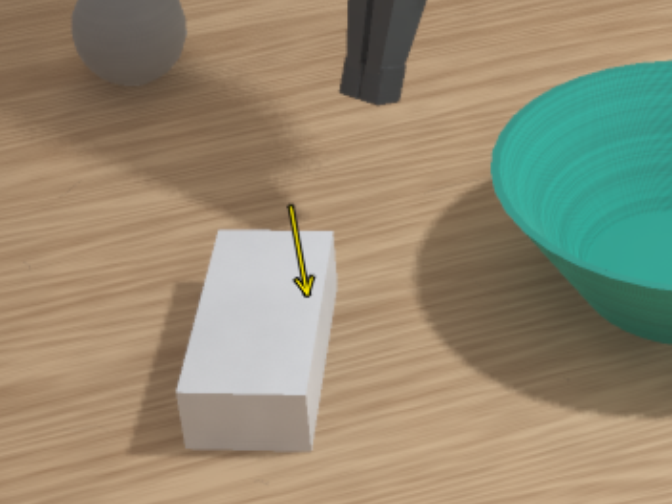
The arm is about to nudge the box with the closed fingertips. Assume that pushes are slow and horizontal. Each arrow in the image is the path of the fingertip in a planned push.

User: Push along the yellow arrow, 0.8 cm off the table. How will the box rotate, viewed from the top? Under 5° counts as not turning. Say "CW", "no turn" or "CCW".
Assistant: CW
